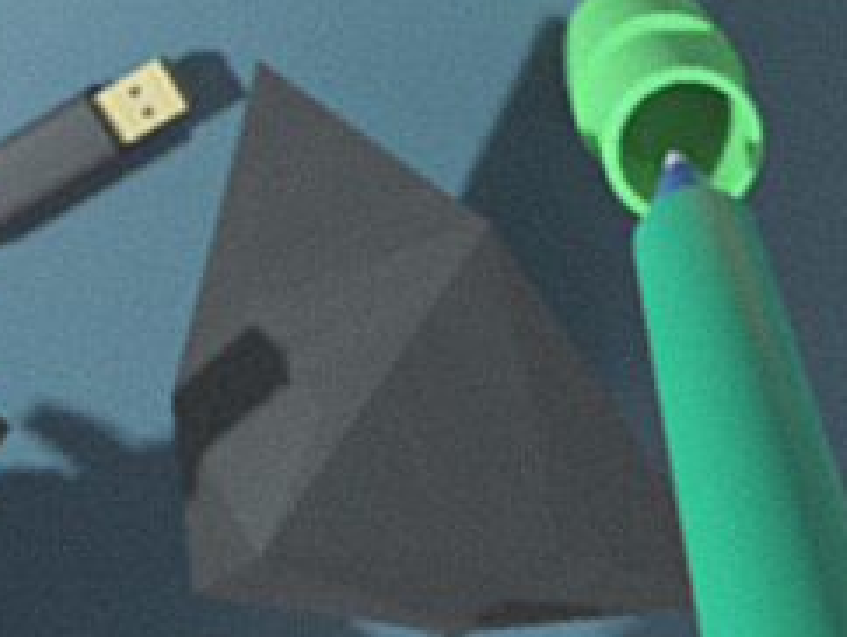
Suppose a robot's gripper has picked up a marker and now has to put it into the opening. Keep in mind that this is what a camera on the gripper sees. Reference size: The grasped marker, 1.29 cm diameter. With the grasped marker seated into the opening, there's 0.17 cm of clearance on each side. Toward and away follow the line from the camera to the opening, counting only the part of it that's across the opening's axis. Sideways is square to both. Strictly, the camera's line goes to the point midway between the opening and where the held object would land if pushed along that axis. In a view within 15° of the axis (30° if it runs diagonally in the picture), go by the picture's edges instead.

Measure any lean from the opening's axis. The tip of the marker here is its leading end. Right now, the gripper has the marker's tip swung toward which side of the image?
Right
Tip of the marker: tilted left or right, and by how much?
Right by 4°
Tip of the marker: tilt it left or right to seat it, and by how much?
Left by 4°
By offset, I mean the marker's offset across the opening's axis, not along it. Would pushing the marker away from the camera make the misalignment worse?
No
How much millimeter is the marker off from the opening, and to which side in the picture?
1.5 mm to the left
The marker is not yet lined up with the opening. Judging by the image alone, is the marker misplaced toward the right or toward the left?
Toward the left
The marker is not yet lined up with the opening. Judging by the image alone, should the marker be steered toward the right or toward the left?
Toward the right
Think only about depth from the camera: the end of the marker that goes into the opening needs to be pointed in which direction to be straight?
Away from the camera
